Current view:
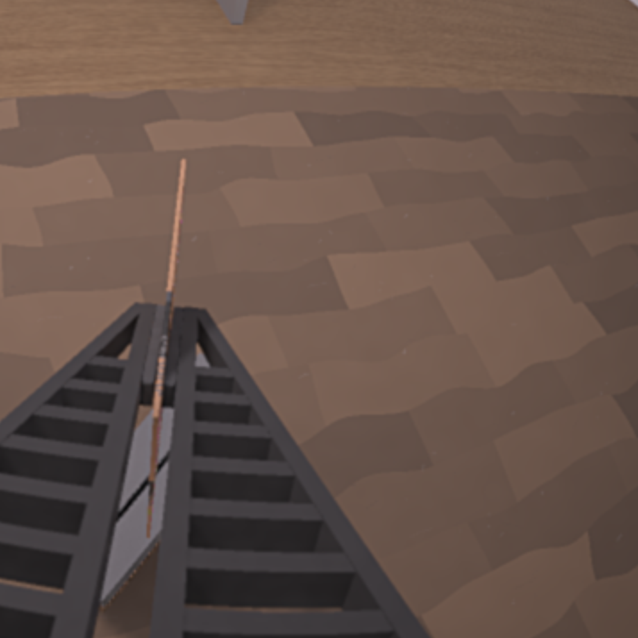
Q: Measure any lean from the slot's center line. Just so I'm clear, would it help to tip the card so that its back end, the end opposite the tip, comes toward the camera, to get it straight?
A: Yes
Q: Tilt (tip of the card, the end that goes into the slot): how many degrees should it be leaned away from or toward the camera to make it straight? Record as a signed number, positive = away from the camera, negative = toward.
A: 2°
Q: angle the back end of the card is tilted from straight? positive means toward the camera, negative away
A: -2°
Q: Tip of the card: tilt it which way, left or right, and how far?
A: 2° to the left
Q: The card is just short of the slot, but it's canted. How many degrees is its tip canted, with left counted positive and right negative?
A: -2°
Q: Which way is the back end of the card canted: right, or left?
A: It's canted left.
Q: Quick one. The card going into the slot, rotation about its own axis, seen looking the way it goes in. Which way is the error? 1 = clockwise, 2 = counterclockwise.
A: 2
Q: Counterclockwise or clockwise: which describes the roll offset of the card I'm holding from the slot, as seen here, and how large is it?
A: Counterclockwise, 31°.
